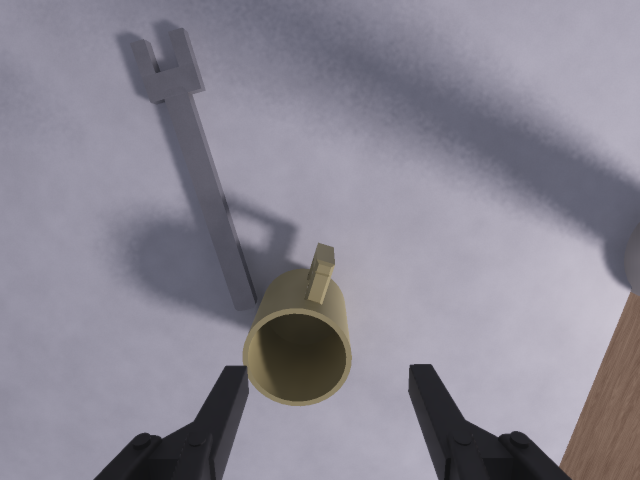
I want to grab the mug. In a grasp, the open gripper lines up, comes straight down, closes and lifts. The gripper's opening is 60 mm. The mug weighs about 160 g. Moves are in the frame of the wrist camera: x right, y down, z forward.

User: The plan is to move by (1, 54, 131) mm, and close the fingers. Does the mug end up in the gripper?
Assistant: No

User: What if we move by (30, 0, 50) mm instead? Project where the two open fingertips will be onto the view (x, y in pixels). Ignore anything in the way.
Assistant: (326, 342) and (445, 341)

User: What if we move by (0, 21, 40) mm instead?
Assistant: (264, 391) and (388, 391)

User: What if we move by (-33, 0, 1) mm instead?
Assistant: (161, 378) and (320, 377)

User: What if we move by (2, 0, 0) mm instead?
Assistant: (252, 379) and (413, 378)

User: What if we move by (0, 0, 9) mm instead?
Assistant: (252, 371) and (403, 370)

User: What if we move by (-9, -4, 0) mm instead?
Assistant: (225, 369) and (385, 368)

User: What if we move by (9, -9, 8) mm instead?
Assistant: (273, 349) and (425, 348)

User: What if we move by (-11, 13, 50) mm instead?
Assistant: (244, 367) and (362, 366)
